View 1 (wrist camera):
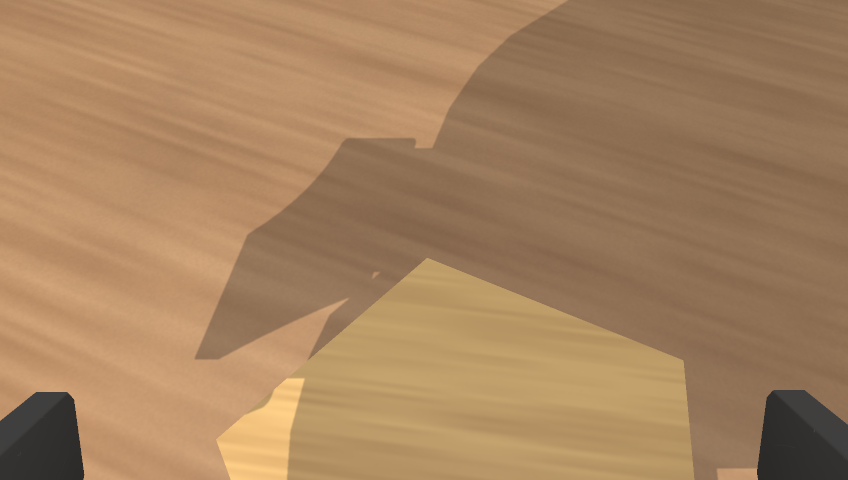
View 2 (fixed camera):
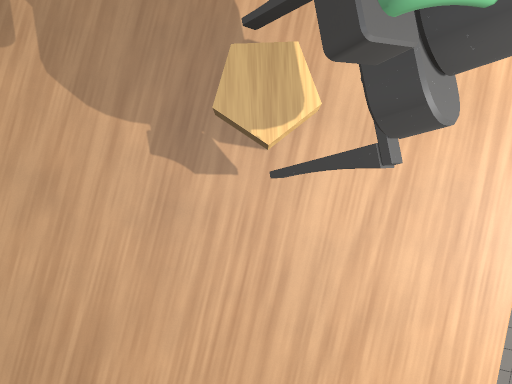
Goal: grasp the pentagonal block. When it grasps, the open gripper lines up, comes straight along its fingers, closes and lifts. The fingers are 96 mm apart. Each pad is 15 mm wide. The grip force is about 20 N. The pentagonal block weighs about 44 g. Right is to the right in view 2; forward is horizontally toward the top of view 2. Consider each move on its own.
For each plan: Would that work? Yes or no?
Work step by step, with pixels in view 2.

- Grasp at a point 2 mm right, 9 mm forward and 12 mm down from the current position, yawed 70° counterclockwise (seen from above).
Open fingertips: (195, 79) and (335, 102)
Their height above the table: 13 mm
Way in: clear.
The fingers overlap it by 22 mm from their tips.
Width at the pads: 67 mm
Once gripped, the pads press on it about 20° from head-on.
Weight: about 44 g
Center of mass: (266, 92)
The pads can hold that.
Answer: Yes

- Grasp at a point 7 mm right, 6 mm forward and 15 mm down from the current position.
Open fingertips: (259, 28) and (284, 164)
Their height above the table: 10 mm
Way in: clear.
The fingers overlap it by 27 mm from their tips.
Width at the pads: 64 mm
Once gripped, the pads press on it about 20° from head-on.
Weight: about 44 g
Center of mass: (266, 92)
The pads can hold that.
Answer: Yes

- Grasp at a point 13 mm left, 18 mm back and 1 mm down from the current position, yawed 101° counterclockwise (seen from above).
Open fingertips: (173, 154) and (310, 100)
Their height above the table: 24 mm
Way in: a finger hits the pentagonal block at (305, 88).
Answer: No

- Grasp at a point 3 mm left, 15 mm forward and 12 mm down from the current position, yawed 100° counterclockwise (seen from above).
Open fingertips: (190, 106) and (324, 58)
Their height above the table: 14 mm
Way in: clear.
The fingers overlap it by 22 mm from their tips.
Width at the pads: 64 mm
Once gripped, the pads press on it about 20° from head-on.
Weight: about 44 g
Center of mass: (266, 92)
The pads can hold that.
Answer: Yes

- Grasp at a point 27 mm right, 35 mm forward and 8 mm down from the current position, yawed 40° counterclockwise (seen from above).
Open fingertips: (246, 5) and (357, 95)
Their height above the table: 18 mm
Way in: clear.
The fingers overlap it by 4 mm from their tips.
They meet a corner or a slope.
That's too steep for friction to hold.
Answer: No

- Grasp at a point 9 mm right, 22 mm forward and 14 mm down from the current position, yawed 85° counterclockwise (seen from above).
Open fingertips: (204, 79) and (344, 66)
Their height above the table: 11 mm
Way in: clear.
The fingers overlap it by 21 mm from their tips.
Width at the pads: 57 mm
Once gripped, the pads press on it about 20° from head-on.
Weight: about 44 g
Center of mass: (266, 92)
The pads can hold that.
Answer: Yes

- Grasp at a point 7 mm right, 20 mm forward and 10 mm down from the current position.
Open fingertips: (260, 6) and (285, 143)
Their height above the table: 15 mm
Way in: clear.
The fingers overlap it by 20 mm from their tips.
Width at the pads: 61 mm
Once gripped, the pads press on it about 20° from head-on.
Weight: about 44 g
Center of mass: (266, 92)
The pads can hold that.
Answer: Yes

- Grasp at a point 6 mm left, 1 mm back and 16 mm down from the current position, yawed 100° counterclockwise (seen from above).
Open fingertips: (186, 130) and (318, 83)
Their height above the table: 9 mm
Way in: clear.
The fingers overlap it by 29 mm from their tips.
Width at the pads: 68 mm
Once gripped, the pads press on it head-on.
Weight: about 44 g
Center of mass: (266, 92)
The pads can hold that.
Answer: Yes
